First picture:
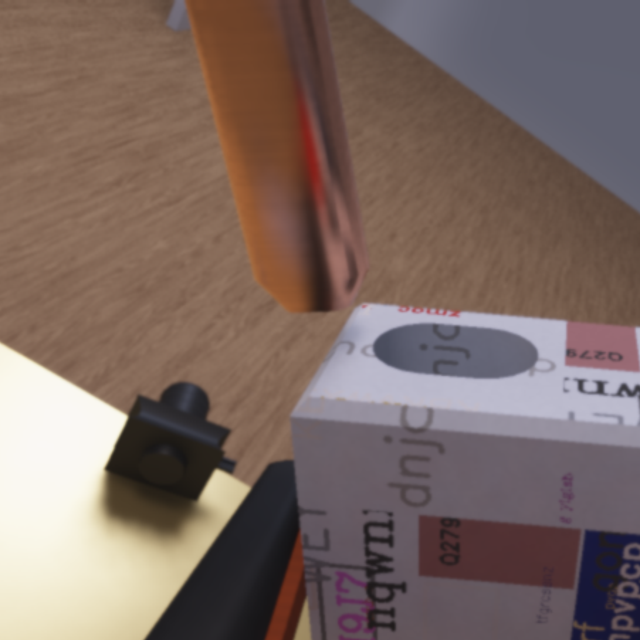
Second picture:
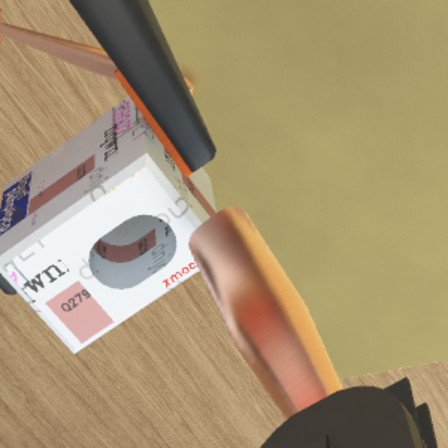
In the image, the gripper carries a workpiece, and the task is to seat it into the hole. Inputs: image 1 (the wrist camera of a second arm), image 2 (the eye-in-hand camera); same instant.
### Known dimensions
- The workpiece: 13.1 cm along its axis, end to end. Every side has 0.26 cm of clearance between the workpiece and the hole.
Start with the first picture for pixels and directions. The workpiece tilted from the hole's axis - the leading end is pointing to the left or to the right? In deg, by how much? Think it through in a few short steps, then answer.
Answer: Leading end at (319, 304)
20 mm back along its center line: (279, 117)
If it were straight, that would be at (306, 117)
The difference has a component of 27.5 px to the left
At about 10.52 px/mm, that's 27.5 / 10.52 = 2.6 mm
Its back end leans asin(2.6 / 20) = 7° that way, so its leading end points to the right
=> Right, 7 degrees
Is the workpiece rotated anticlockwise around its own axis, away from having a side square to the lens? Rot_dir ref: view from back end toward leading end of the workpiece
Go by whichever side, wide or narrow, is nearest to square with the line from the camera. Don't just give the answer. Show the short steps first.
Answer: Across its leading end, its midline runs from (286, 305) to (352, 303)
Square to the camera, that would run from (284, 310) to (353, 299)
So it's rolled about 20° clockwise
=> No
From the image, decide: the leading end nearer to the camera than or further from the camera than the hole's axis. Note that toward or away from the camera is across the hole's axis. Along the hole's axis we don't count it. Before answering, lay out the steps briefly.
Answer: The first picture: leading end at (319, 304), hole at (456, 349)
The second picture: leading end at (215, 227), hole at (132, 252)
Let g be the gap along the axis, d the offset away from the first picture's camera, and s the offset to the right in the first picture
s ≈ -14.6 mm
In the first picture it looks 4.5 mm out along the axis: 0.89 g + 0.45 d + 0.04 s = 4.5
In the second picture it looks 15.6 mm across the axis (right is positive): 0.73 d - 0.69 s = 15.6
Solving: g = 1.9 mm, d = 7.6 mm
=> Further
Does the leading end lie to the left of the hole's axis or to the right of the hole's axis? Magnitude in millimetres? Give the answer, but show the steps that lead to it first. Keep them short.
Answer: Leading end at (319, 304), hole at (456, 349)
Gap along the axis ≈ 1.8 mm
Pushed straight in, it lands at (320, 319)
Its miss has a component of 135.2 px to the left
Scale that way ≈ 9.24 px/mm
Offset = 135.2 / 9.24 = 14.6 mm
=> Left, 14.6 mm
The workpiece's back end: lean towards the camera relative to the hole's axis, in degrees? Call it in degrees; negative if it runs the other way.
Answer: -2
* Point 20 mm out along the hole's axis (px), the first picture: (461, 161)
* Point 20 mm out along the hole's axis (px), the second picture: (135, 301)
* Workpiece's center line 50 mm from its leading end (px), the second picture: (276, 336)
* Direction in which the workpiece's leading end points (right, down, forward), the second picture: [-0.20, -0.43, 0.88]
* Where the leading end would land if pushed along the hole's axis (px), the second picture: (214, 223)
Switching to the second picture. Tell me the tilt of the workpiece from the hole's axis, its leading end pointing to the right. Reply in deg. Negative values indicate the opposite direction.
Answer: -7
